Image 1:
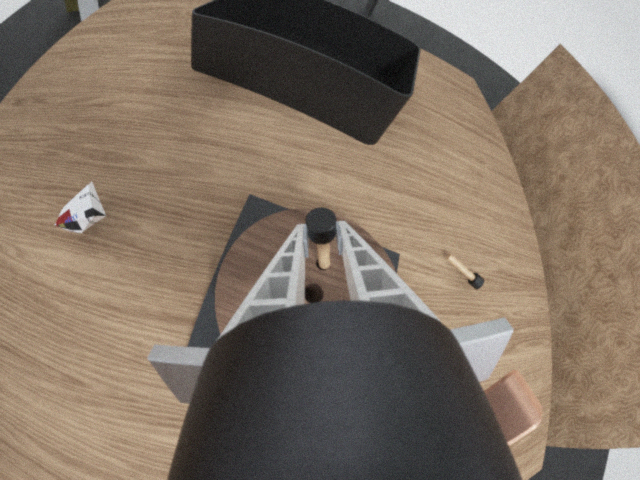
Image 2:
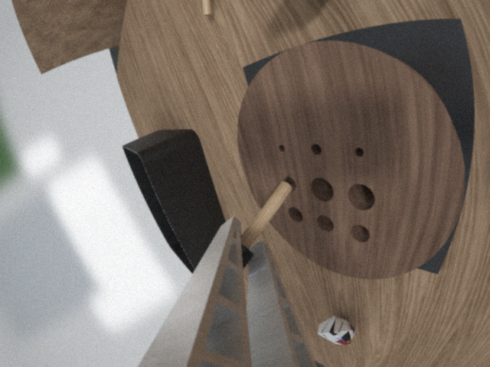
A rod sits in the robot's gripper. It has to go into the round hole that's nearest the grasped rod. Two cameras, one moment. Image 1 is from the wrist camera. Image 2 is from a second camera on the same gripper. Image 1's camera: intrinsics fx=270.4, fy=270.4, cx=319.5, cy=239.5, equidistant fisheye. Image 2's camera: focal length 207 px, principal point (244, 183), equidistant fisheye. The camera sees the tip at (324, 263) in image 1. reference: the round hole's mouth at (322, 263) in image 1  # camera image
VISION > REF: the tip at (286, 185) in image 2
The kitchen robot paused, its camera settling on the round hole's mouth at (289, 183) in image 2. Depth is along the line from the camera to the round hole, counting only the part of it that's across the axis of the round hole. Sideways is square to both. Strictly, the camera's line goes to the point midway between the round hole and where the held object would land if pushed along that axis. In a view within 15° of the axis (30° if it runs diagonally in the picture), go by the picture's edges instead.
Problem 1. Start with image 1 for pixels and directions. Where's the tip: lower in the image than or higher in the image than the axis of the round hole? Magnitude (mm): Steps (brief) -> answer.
Tip at (324, 263), round hole at (322, 263)
Gap along the axis ≈ 3.4 mm
Pushed straight in, it lands at (322, 265)
Its miss has a component of 1.3 px toward the bottom of the picture
Scale that way ≈ 1.46 px/mm
Offset = 1.3 / 1.46 = 0.9 mm
So: 0.9 mm lower
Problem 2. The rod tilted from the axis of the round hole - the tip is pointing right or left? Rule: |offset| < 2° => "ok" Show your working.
Tip at (324, 263)
50 mm back along its center line: (321, 221)
If it were straight, that would be at (357, 234)
The difference has a component of 33.5 px left
At about 1.95 px/mm, that's 33.5 / 1.95 = 17.2 mm
Its back end leans asin(17.2 / 50) = 20° that way, so its tip points right
So: Right
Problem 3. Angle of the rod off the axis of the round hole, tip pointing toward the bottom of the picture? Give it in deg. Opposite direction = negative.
7
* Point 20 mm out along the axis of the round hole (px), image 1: (332, 254)
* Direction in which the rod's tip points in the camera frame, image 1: [0.05, 0.48, 0.87]
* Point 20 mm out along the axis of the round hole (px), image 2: (265, 201)
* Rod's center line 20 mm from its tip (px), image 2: (265, 214)
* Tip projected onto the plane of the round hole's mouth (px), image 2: (290, 183)
